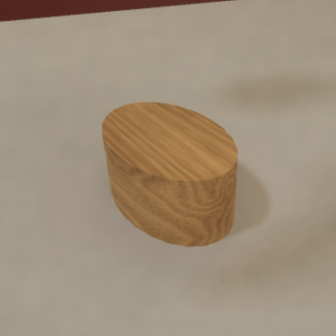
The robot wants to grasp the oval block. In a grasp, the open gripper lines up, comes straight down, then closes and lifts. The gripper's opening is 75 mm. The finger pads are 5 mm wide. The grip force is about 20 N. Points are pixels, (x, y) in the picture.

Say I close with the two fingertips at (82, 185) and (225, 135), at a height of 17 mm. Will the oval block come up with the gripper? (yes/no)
yes
